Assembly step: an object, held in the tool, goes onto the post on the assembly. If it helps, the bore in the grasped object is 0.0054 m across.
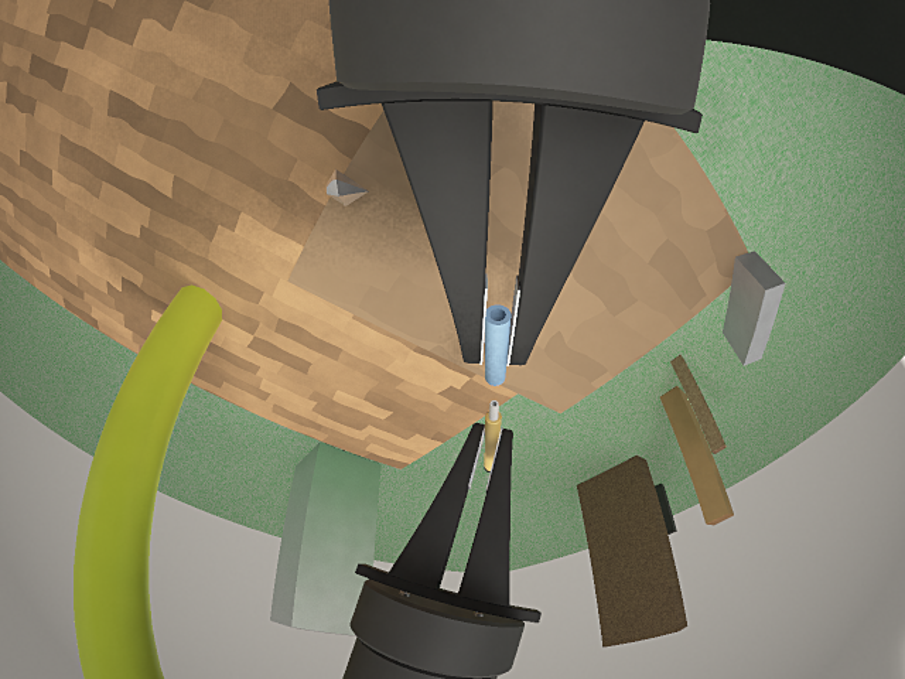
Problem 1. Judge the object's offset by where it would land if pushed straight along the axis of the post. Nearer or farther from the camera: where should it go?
nearer
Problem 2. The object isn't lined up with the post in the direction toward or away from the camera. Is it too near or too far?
Too far
